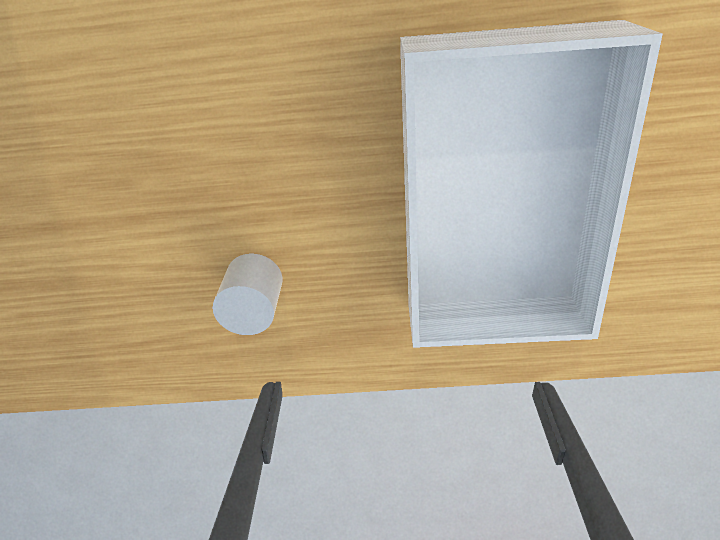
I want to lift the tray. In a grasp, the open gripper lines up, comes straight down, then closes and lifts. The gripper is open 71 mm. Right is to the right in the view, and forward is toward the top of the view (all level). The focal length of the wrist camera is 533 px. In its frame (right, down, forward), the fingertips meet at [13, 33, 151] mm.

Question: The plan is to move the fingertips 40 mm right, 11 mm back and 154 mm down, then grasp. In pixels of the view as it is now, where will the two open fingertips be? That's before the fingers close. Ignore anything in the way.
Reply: [398, 197] and [531, 196]

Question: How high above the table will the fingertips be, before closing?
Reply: 27 mm

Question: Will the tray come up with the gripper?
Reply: Yes

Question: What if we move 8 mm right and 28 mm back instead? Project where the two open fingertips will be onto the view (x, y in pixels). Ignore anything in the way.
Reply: [313, 452] and [542, 453]

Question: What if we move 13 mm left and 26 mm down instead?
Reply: [252, 330] and [470, 330]
